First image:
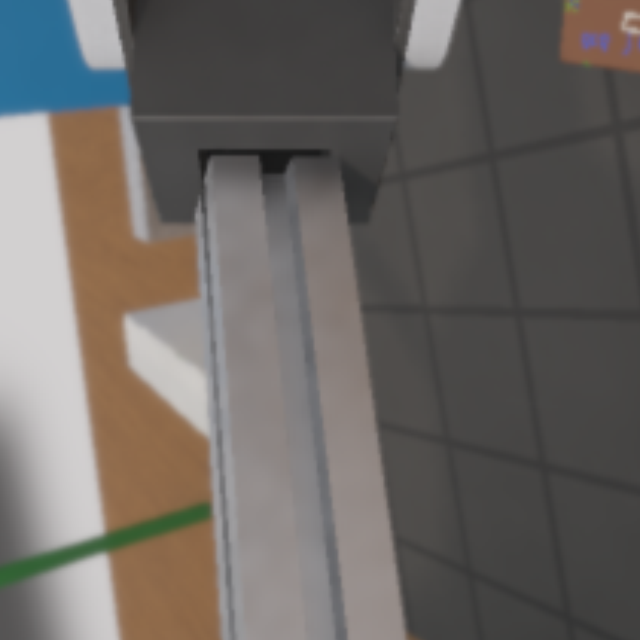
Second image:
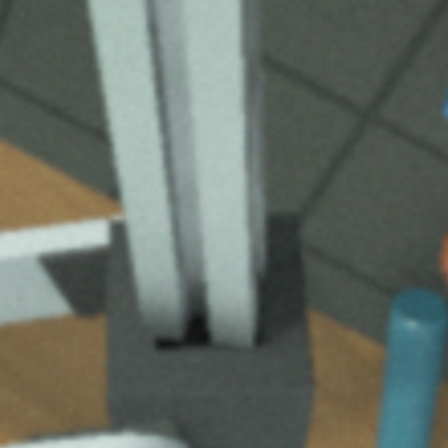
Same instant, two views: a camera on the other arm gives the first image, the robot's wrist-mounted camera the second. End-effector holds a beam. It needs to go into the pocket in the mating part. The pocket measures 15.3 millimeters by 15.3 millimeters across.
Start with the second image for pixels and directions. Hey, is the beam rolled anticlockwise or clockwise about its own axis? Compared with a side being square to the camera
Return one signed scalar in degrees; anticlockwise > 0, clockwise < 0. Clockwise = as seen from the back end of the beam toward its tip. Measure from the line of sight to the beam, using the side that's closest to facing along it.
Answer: -13
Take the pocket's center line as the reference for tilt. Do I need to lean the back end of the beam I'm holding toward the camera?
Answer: Yes.
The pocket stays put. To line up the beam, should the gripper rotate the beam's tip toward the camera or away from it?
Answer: Rotate the tip 5° away from the camera.
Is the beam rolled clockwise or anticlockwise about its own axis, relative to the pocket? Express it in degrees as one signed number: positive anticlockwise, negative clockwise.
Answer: -11
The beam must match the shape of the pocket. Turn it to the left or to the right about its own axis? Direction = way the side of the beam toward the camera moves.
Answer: right
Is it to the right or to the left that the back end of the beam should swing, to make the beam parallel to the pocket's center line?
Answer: right
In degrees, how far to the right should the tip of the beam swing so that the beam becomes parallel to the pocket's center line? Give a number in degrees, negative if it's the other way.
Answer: -2
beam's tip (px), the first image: [263, 187]
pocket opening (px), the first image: [264, 178]
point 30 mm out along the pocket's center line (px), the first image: [264, 424]
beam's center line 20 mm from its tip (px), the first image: [278, 343]
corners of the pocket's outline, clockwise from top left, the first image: [197, 149], [331, 149], [322, 204], [205, 204]
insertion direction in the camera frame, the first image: [0.00, -0.93, 0.36]
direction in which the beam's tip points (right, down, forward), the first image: [-0.09, -0.91, 0.39]
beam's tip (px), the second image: [206, 296]
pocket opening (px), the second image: [206, 299]
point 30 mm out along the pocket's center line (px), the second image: [204, 184]
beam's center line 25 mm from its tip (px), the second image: [197, 188]
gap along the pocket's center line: 1.1 mm
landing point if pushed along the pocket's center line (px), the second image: [206, 300]
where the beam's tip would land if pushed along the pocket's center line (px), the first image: [263, 178]
